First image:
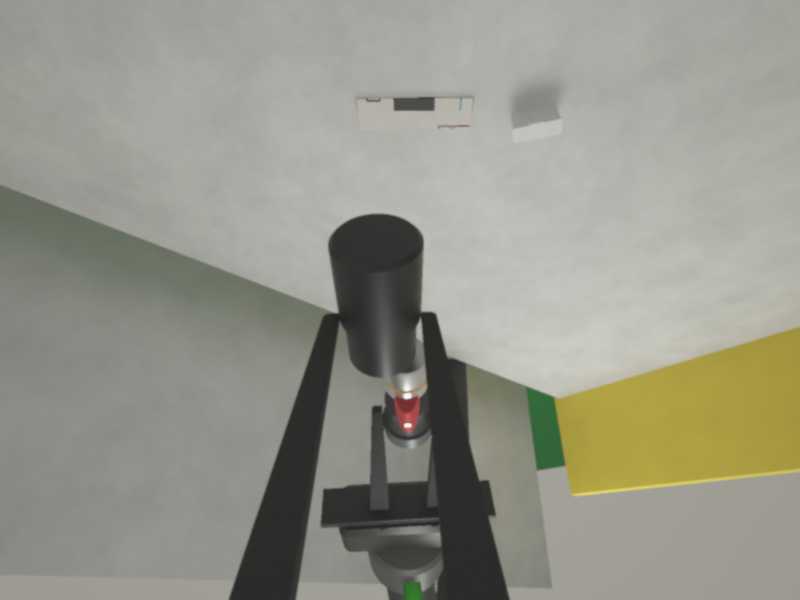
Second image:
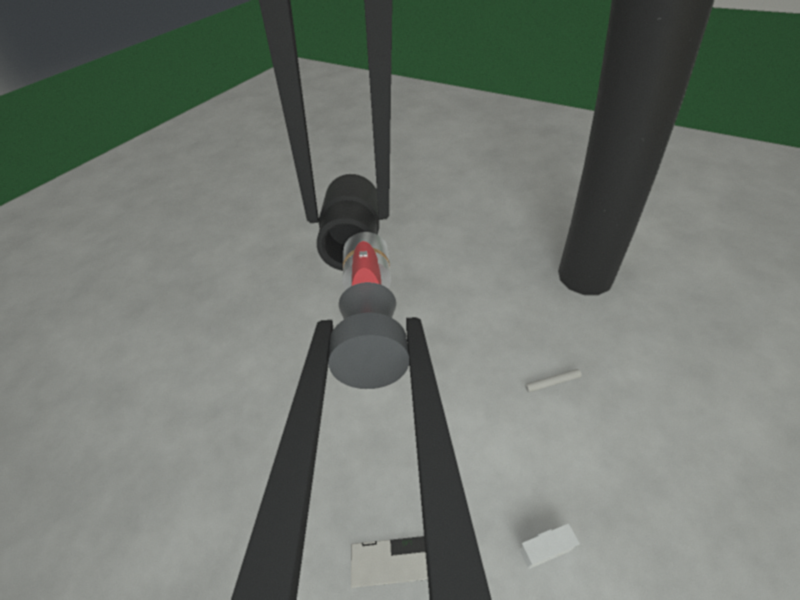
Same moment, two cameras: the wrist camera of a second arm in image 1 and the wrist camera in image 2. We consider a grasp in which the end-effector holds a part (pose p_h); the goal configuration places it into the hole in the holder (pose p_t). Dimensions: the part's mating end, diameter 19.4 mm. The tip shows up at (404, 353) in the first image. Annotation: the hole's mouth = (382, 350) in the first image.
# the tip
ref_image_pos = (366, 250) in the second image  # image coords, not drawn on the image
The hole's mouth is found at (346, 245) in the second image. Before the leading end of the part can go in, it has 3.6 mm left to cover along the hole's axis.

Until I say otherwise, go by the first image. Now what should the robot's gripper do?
Swing the part's tail end 5° towards the camera, pivoting on its tip. Move the part 8.8 mm left and 0.6 mm towards the camera. Then push it straight in.
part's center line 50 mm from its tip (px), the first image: (407, 410)
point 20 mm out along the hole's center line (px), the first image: (384, 379)
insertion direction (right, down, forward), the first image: [-0.01, -0.72, -0.70]
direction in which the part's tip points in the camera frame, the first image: [-0.04, -0.66, -0.75]
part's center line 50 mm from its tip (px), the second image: (368, 329)
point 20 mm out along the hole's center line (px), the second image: (343, 269)
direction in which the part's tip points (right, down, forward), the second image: [-0.08, -0.64, 0.76]
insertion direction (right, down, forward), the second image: [-0.04, -0.58, 0.81]
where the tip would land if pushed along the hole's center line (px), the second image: (366, 246)
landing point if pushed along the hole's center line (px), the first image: (404, 348)

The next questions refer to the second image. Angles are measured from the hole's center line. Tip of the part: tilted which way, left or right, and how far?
3° to the left

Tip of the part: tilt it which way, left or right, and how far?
3° to the right

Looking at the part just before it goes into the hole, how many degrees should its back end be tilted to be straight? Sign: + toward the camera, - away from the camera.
+4°

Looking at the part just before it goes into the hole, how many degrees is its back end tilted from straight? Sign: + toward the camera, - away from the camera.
-4°
